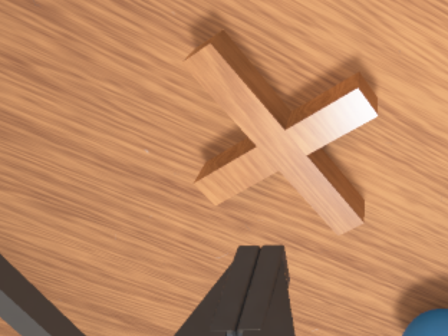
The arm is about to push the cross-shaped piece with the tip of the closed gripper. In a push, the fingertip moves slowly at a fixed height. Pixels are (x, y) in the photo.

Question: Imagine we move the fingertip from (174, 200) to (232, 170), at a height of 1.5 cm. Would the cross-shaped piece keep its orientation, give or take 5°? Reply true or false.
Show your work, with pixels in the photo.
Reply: In the photo, it goes mostly right.
The center of mass is at (285, 140).
The push's line passes through the center of mass.
Pushing right, through the center of mass, slides it with almost no turn.
Answer: true
